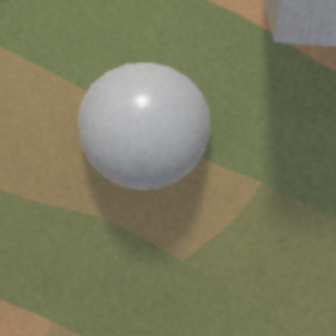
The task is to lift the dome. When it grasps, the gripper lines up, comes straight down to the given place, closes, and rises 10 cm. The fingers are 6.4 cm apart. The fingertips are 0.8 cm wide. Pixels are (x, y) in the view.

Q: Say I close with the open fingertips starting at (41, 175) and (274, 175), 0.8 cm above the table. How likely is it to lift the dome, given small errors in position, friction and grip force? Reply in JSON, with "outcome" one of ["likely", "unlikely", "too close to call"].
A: {"outcome": "too close to call"}
